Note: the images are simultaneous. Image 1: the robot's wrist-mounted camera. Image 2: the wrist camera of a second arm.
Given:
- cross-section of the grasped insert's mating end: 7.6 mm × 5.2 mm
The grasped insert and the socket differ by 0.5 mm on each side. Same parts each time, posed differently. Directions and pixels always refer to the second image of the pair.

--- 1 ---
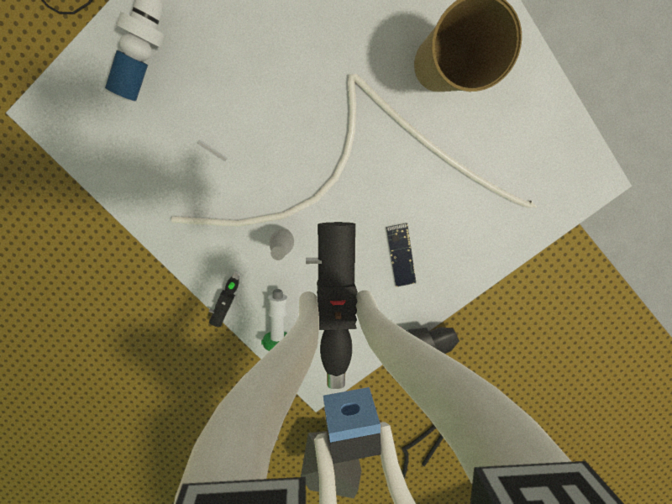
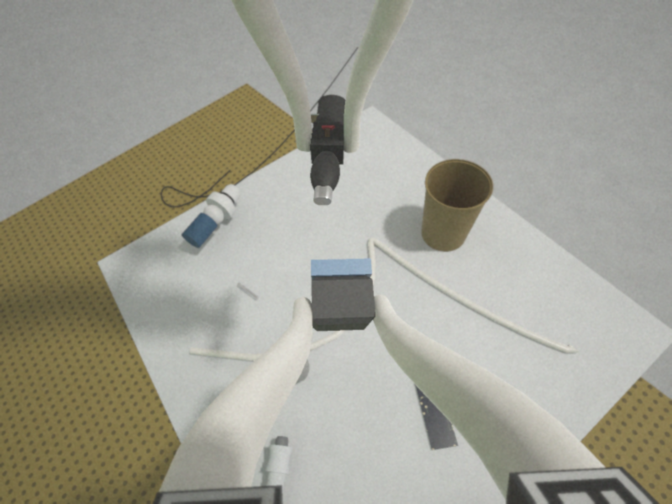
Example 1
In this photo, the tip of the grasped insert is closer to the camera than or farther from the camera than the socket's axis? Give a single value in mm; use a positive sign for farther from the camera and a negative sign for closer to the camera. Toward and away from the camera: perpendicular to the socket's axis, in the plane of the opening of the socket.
-7.9

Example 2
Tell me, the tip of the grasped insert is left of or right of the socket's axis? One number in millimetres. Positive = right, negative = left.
-5.6

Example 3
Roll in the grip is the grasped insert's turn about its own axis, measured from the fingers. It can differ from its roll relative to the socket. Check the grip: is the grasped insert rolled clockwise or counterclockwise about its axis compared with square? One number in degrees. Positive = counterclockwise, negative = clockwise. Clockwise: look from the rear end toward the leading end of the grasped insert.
0

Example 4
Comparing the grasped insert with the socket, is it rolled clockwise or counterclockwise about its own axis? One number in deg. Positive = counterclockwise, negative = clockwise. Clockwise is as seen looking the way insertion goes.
-4

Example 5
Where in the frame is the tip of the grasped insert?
(322, 201)

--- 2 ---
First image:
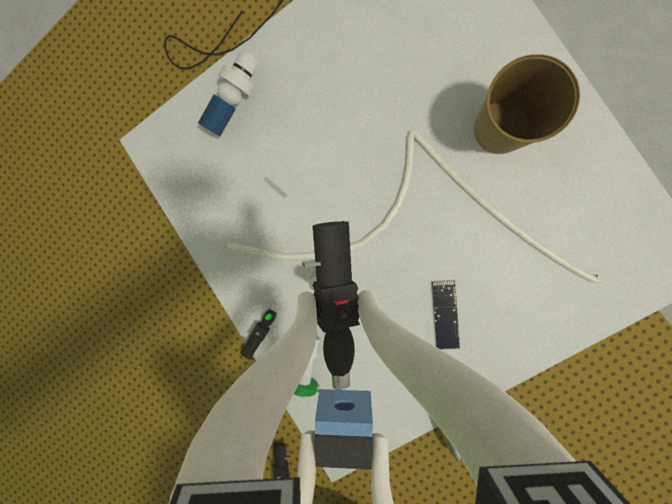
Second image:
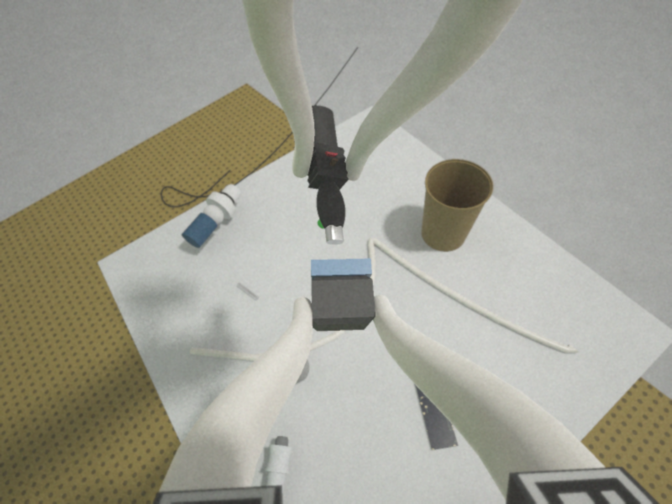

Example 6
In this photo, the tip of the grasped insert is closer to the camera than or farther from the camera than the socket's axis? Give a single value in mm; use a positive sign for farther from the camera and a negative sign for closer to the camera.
-1.4

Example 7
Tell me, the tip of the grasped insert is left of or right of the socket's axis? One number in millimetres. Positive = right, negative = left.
-1.2

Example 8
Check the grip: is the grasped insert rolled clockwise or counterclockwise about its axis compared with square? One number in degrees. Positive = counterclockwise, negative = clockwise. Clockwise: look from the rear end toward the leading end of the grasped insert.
+15

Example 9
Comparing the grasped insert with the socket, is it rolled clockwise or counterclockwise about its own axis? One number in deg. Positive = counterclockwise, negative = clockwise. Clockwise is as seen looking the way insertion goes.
+22

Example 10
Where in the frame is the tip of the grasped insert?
(335, 242)

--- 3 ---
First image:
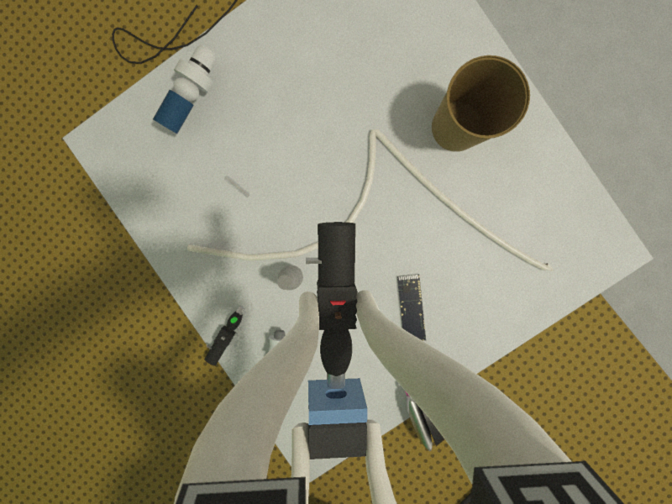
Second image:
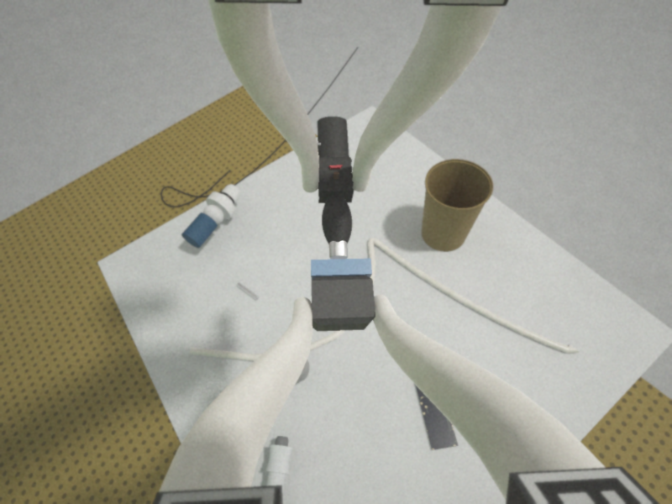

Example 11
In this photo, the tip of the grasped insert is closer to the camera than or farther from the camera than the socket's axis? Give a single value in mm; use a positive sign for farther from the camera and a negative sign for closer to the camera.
0.0

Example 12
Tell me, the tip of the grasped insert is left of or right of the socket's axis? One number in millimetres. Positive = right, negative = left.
0.0

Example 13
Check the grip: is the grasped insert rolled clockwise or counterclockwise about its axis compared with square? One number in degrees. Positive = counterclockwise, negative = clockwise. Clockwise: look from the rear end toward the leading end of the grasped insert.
0

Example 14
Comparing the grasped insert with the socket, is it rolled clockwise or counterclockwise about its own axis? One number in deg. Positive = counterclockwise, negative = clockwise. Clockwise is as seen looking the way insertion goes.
0

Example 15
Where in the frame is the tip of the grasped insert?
(338, 257)

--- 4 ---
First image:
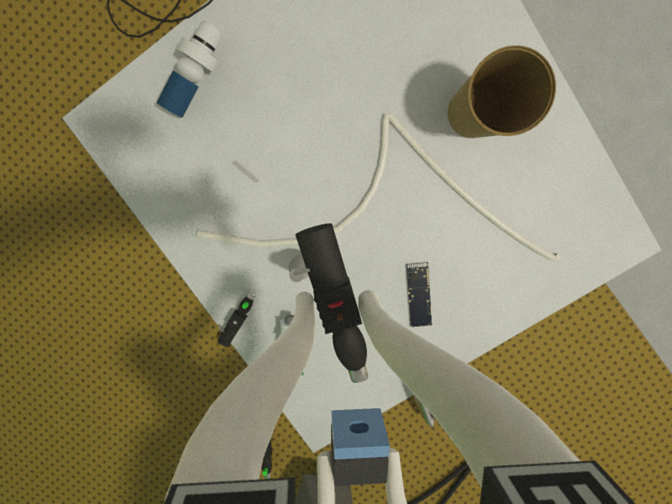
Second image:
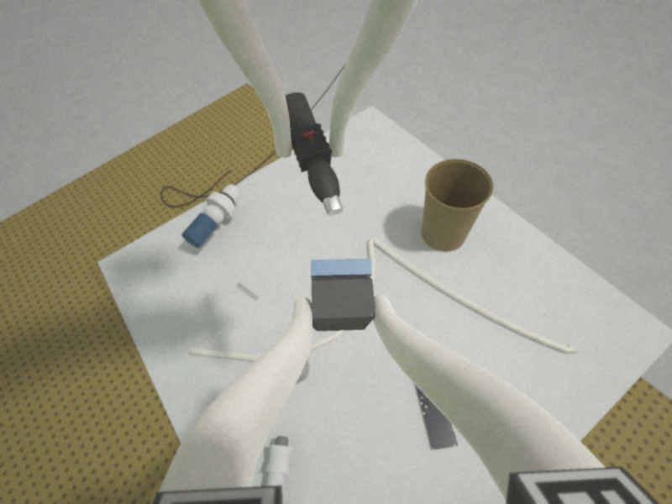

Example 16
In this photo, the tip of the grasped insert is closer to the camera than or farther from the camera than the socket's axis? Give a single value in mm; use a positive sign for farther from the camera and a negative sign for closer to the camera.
+1.5

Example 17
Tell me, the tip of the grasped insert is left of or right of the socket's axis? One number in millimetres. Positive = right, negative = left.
-0.4

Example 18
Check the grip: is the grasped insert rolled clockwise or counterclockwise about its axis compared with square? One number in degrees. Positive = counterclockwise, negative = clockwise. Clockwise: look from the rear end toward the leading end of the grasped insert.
-1

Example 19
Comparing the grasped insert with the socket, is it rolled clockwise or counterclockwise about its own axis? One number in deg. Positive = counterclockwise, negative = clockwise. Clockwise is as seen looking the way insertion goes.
0

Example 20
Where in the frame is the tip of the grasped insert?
(335, 211)

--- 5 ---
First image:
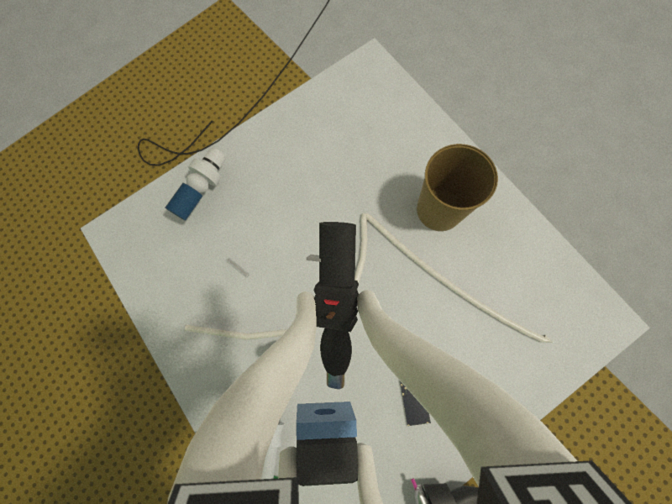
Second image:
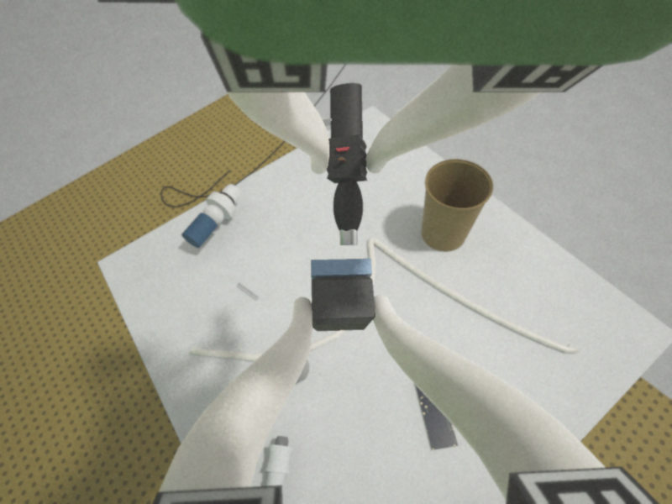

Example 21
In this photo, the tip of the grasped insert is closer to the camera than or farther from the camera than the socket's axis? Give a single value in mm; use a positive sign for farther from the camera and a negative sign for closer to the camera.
+2.0

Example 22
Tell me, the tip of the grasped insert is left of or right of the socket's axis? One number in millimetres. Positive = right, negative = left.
+4.4

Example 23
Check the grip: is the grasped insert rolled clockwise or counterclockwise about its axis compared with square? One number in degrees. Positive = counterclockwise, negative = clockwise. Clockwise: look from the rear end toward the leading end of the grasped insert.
-22

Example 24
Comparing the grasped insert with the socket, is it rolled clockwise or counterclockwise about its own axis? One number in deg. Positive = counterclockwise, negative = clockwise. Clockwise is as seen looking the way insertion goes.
-22

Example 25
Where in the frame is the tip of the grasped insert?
(348, 245)
